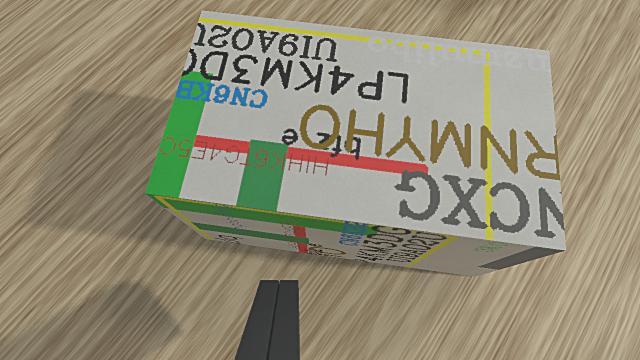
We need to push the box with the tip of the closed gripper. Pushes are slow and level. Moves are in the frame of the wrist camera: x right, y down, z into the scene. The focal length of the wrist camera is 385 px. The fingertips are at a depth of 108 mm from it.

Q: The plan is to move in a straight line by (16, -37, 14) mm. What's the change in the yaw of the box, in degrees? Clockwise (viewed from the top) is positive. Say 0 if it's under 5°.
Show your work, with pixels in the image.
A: The push goes from (280, 314) to (336, 181).
In the image, it goes mostly up.
The center of mass is at (353, 158). Projected to the push's height, it's at (357, 141).
The push's line passes through the center of mass.
Pushing up, through the center of mass, slides it with almost no turn.
Answer: 0

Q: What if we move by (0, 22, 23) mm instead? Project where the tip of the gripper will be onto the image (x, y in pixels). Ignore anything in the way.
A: (287, 354)

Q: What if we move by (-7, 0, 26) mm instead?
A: (268, 287)

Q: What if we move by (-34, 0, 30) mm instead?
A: (195, 284)

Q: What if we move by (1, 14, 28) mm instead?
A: (290, 326)

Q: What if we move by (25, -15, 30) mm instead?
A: (359, 242)
